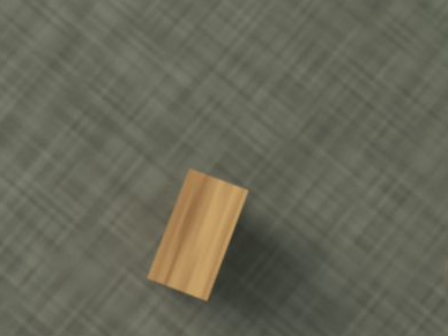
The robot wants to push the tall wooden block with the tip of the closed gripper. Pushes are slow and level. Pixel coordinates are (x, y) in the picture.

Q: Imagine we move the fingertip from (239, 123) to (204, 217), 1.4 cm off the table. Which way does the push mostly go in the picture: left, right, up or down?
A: down

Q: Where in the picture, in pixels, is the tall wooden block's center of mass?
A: (196, 238)

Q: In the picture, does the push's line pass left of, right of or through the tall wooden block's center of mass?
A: Through it

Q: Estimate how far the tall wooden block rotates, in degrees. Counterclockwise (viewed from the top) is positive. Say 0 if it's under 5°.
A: 0
